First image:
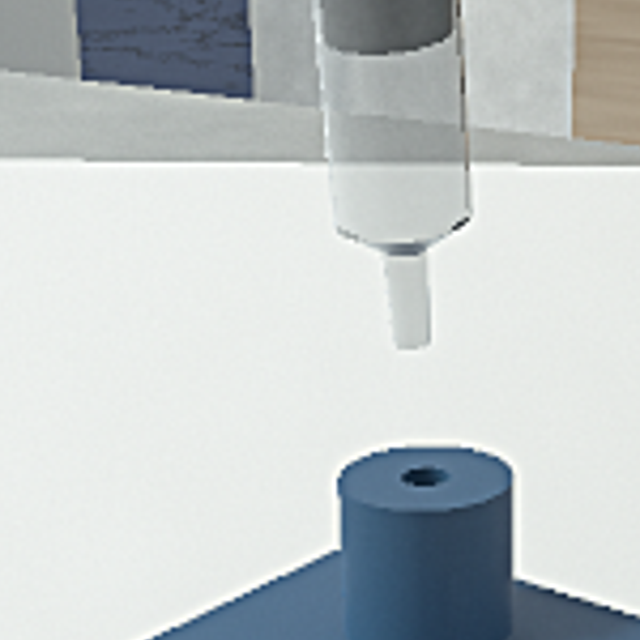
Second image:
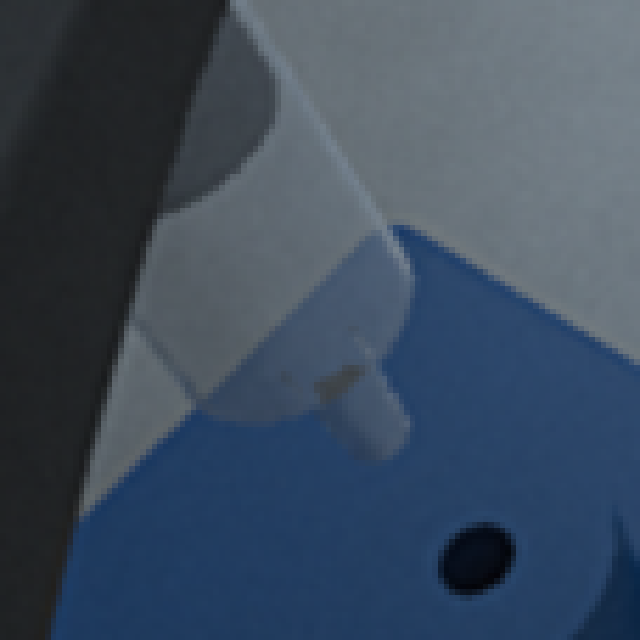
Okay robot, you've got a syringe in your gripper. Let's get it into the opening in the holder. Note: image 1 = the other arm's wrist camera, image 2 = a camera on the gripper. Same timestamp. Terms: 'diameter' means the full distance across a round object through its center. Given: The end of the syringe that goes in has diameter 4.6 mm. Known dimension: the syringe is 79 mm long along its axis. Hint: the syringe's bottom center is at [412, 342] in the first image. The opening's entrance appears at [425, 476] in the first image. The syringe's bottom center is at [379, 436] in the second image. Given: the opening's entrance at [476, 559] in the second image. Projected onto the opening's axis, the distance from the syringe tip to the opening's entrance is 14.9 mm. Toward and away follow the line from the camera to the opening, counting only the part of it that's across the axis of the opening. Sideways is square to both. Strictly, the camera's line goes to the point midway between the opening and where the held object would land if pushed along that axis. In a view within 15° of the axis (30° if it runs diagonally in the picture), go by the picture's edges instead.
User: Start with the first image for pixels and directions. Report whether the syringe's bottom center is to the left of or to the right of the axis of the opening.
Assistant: left
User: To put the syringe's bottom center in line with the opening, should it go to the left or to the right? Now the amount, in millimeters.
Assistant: 1.0 mm right
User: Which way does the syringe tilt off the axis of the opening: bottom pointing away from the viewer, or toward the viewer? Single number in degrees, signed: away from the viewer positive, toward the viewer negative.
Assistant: 5
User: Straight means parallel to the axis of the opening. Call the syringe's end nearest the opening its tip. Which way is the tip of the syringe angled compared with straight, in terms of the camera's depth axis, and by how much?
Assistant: Away from the camera, 5°
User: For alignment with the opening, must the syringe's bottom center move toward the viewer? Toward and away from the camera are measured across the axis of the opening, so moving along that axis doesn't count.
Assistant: no
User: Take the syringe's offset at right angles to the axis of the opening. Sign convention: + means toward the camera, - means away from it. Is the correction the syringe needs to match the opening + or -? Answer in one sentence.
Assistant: The correction is -.
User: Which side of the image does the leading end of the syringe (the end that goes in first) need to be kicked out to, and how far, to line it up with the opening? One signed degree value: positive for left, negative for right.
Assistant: 3°
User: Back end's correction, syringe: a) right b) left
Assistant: a
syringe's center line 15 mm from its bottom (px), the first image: [401, 192]
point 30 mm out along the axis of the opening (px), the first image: [419, 180]
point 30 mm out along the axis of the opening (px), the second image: [332, 311]
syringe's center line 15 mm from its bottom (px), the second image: [279, 295]
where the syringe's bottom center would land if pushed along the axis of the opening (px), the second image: [447, 549]
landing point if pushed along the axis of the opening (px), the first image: [415, 484]
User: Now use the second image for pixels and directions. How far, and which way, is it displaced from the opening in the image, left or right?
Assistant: 1.2 mm left
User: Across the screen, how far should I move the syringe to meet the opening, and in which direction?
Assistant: 1.2 mm to the right
